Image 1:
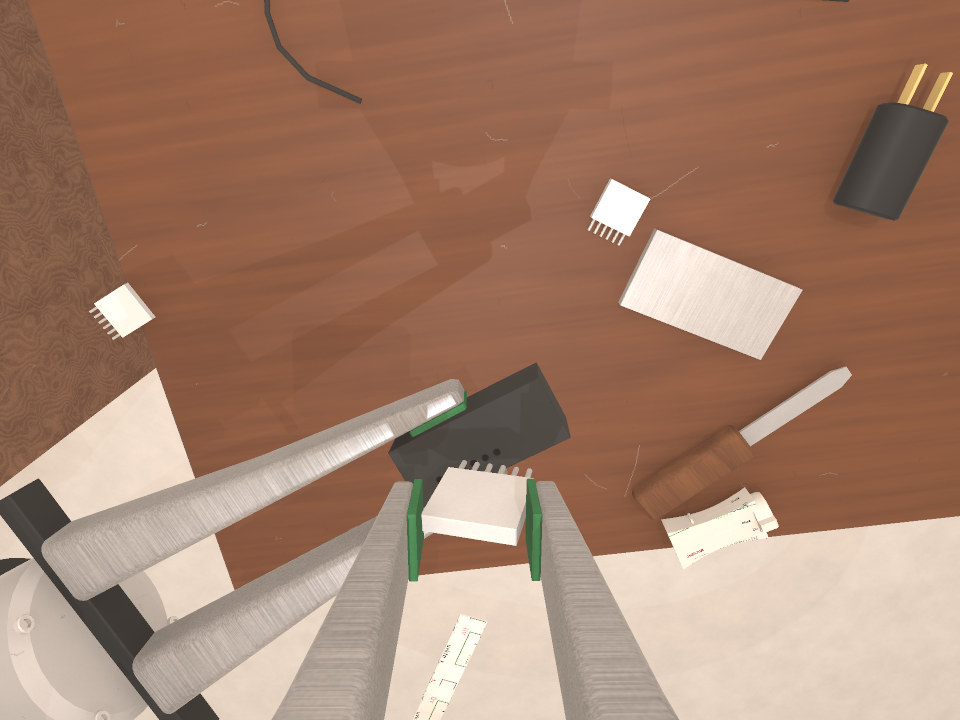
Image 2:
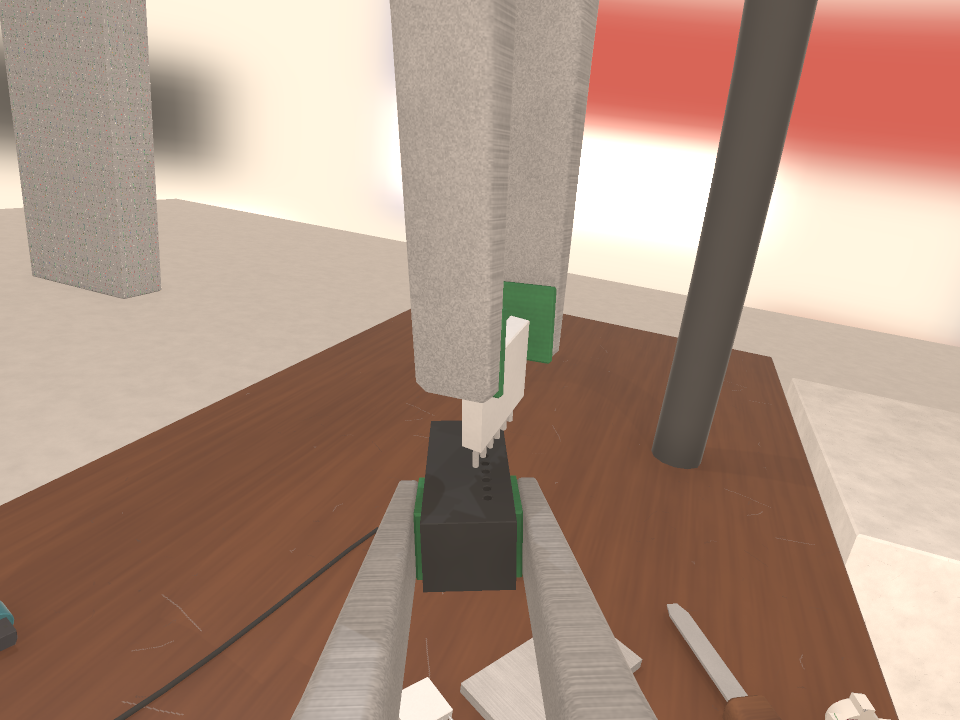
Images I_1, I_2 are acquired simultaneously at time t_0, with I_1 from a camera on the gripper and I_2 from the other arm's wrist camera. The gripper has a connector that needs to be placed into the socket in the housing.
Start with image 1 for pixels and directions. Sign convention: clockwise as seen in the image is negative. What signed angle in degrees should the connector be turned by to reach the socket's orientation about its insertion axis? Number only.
29

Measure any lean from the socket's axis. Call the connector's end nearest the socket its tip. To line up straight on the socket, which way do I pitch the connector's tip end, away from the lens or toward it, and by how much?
Away from the lens, 10°

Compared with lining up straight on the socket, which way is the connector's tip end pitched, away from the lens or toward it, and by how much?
Toward the lens, 10°

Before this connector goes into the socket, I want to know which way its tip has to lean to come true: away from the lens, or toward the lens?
Away from the lens

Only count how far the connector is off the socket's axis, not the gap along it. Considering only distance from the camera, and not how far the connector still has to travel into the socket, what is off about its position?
It is too close to the camera

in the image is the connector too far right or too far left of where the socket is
too far right

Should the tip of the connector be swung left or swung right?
It should be swung left.

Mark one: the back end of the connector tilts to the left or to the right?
left

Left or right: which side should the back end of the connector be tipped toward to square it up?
Right
